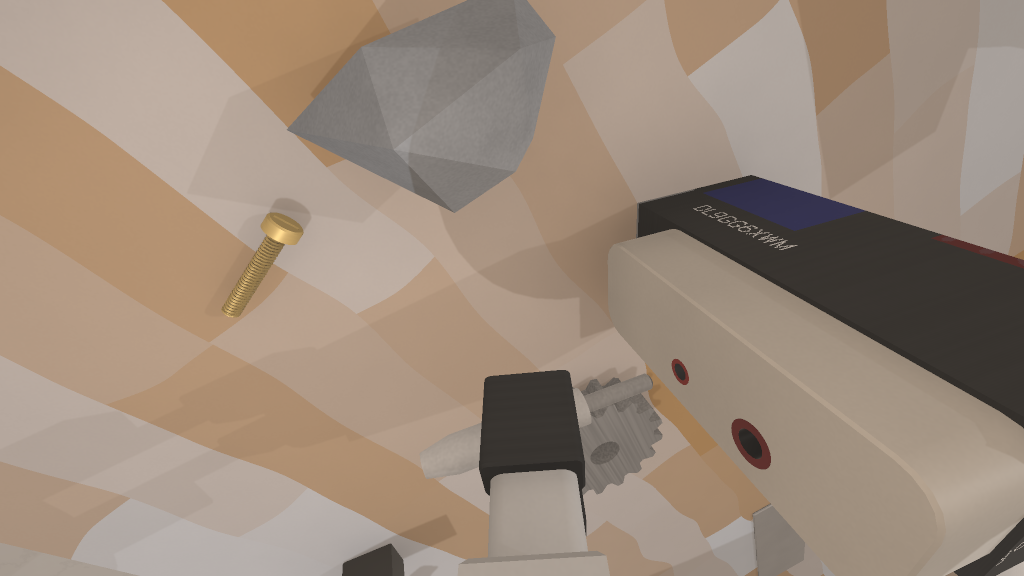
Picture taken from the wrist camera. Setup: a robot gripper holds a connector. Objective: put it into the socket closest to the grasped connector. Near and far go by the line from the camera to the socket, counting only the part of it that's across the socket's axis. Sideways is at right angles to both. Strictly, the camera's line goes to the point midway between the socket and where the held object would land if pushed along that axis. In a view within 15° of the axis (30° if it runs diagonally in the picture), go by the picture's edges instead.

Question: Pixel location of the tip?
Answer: (649,380)

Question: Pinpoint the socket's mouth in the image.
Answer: (680,371)

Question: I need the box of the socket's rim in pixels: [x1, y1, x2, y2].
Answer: [674, 363, 685, 380]

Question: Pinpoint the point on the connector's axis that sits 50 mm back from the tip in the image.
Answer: (452,454)

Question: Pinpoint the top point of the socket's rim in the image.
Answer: (676,363)

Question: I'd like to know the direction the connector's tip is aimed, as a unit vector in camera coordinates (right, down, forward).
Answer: [0.94, -0.29, 0.17]

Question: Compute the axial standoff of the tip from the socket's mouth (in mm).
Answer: 10.1 mm

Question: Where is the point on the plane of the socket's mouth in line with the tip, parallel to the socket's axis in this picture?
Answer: (685,368)

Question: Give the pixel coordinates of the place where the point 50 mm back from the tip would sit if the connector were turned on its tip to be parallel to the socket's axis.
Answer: (450,447)

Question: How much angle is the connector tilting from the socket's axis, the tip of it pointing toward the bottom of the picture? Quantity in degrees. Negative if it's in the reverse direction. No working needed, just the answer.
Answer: -1.9

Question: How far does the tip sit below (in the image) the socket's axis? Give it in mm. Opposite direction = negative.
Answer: -0.3

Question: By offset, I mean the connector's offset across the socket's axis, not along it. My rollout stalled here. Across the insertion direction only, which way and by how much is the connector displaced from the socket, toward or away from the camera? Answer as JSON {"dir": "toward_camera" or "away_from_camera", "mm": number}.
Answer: {"dir": "toward_camera", "mm": 3.3}

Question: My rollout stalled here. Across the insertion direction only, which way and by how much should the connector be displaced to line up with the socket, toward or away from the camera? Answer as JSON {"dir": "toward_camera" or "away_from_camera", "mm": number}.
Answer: {"dir": "away_from_camera", "mm": 3.3}
